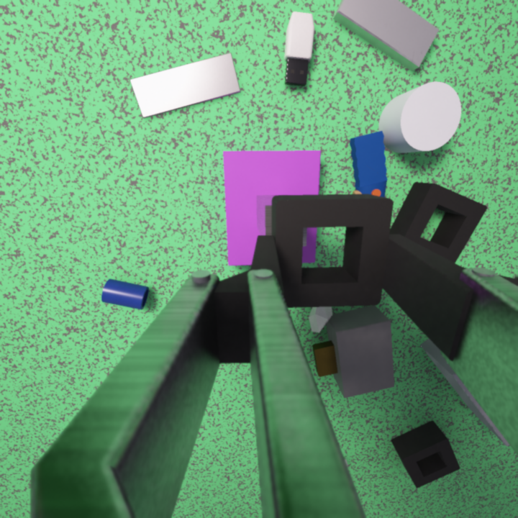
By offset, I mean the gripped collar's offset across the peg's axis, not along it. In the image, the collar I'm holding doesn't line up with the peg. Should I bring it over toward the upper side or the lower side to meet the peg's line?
upper
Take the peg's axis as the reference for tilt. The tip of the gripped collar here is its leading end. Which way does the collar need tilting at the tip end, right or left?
Left
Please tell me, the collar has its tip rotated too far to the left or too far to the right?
Too far to the right.
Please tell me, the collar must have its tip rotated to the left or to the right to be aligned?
To the left.
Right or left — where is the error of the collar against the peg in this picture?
Right
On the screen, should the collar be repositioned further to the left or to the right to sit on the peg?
It should be repositioned further to the left.
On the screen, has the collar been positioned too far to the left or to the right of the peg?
It has been positioned too far to the right.
